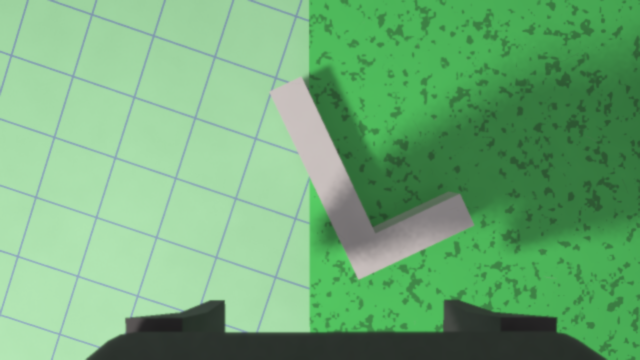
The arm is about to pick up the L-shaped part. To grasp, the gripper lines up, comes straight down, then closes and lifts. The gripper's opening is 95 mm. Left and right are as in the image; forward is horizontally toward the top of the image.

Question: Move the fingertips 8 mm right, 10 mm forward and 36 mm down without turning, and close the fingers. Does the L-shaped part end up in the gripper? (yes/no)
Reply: no

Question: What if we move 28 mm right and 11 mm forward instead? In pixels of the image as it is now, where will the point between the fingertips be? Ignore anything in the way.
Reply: (397, 290)
